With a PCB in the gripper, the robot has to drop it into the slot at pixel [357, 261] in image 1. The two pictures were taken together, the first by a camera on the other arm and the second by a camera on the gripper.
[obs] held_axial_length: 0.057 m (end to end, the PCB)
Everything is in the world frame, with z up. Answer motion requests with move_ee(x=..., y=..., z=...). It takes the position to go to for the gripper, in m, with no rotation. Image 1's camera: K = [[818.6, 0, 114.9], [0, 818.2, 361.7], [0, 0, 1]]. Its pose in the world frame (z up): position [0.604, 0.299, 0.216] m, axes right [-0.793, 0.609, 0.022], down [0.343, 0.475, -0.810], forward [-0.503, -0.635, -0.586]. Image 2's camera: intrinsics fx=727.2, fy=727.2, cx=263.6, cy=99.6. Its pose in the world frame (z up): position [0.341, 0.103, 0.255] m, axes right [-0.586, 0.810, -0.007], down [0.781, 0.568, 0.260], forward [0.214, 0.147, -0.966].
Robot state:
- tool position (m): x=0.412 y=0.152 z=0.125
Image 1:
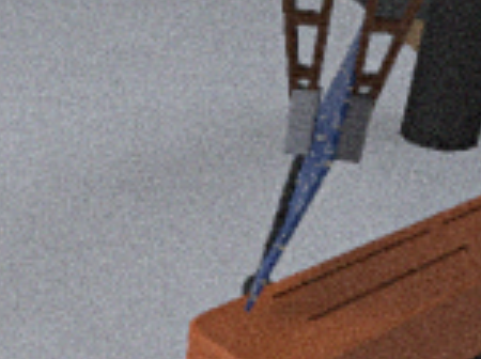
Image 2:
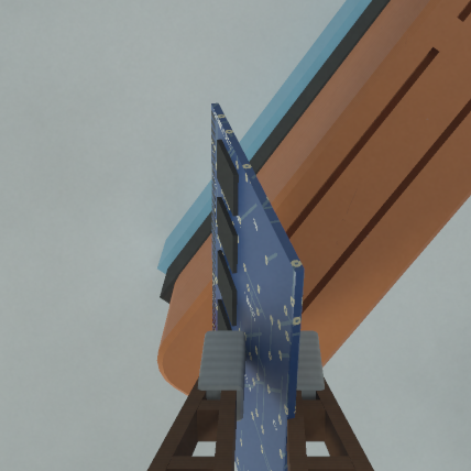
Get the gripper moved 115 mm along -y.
move_ee(x=0.412, y=0.037, z=0.125)
